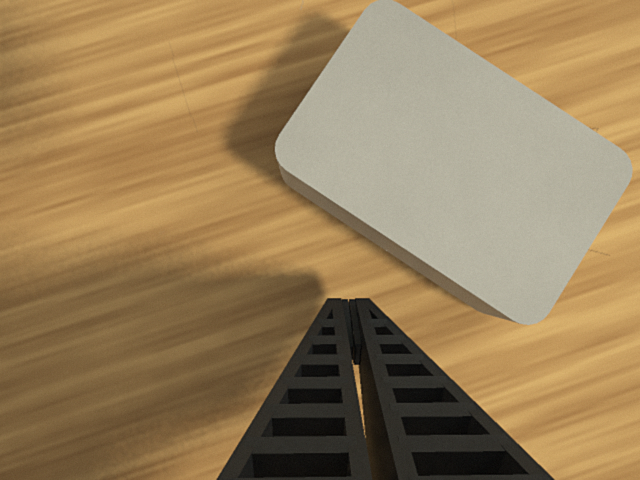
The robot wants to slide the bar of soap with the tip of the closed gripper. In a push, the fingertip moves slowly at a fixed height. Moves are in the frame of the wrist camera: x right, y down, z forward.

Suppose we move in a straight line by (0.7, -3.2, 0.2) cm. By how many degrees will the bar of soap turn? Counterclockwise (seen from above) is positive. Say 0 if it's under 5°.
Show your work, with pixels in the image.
The push goes from (347, 307) to (375, 182).
In the image, it goes mostly up.
The center of mass is at (441, 169). Projected to the push's height, it's at (446, 166).
The push's line passes left of the center of mass.
Pushing up, left of the center of mass, turns it clockwise.
Answer: -16
